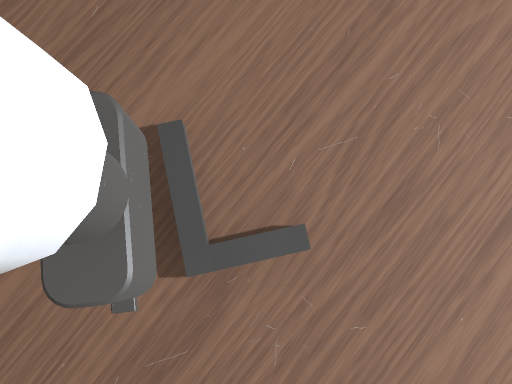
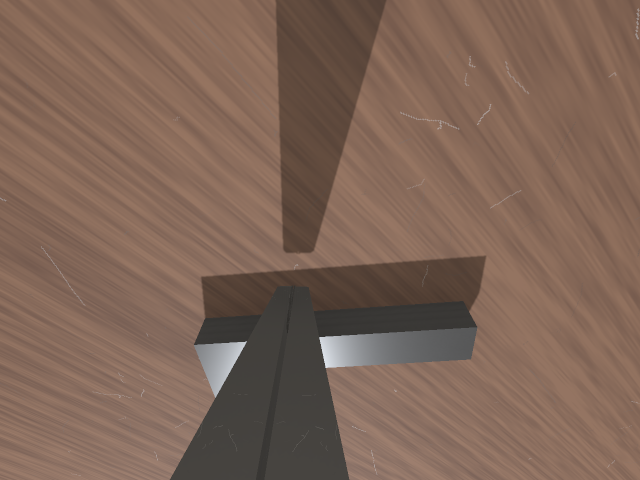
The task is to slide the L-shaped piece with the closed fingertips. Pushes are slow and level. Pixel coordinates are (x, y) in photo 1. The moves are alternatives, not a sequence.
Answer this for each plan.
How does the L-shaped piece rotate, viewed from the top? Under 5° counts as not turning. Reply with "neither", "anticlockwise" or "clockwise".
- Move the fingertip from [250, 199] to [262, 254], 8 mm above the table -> clockwise
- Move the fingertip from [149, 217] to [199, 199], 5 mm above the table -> clockwise
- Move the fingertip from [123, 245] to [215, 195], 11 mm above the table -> clockwise
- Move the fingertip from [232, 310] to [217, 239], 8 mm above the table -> neither
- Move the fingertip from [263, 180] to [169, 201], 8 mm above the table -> anticlockwise
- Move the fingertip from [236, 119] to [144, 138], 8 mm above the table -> anticlockwise
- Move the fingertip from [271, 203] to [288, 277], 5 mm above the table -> clockwise
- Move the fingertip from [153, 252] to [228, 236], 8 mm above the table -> anticlockwise
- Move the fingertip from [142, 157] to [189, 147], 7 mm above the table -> clockwise
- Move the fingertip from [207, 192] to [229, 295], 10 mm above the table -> neither
